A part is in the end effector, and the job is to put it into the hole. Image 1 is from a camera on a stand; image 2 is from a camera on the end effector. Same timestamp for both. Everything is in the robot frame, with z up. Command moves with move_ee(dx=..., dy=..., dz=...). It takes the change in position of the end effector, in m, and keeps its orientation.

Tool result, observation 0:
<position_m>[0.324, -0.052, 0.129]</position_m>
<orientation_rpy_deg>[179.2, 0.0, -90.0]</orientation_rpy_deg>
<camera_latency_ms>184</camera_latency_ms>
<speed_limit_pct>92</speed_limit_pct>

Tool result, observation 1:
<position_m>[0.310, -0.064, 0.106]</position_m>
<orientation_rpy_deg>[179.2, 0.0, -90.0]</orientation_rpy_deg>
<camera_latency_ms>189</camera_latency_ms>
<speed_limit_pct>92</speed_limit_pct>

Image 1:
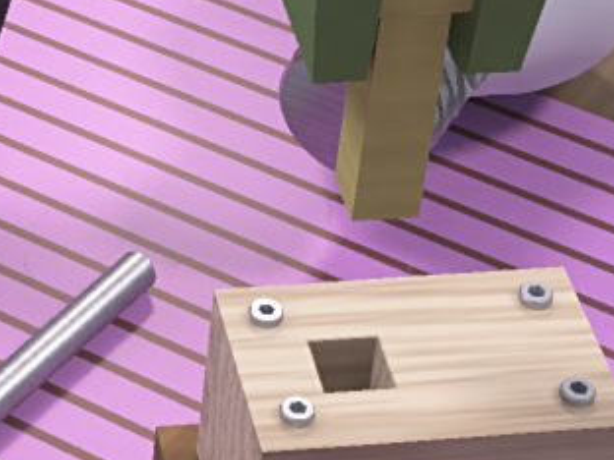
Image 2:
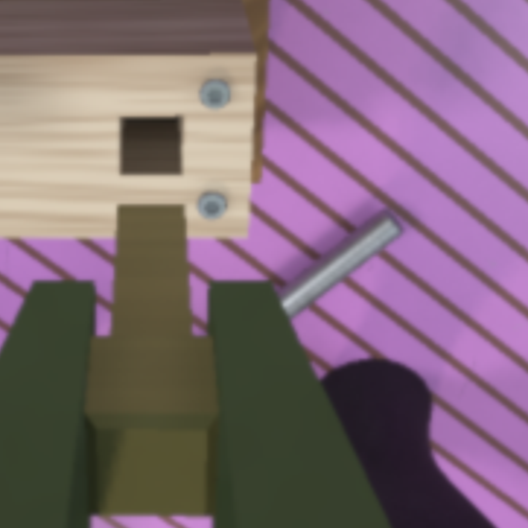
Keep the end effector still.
move_ee(dx=0.000, dy=0.000, dz=0.000)

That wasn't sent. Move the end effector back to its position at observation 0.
move_ee(dx=0.014, dy=0.012, dz=0.023)
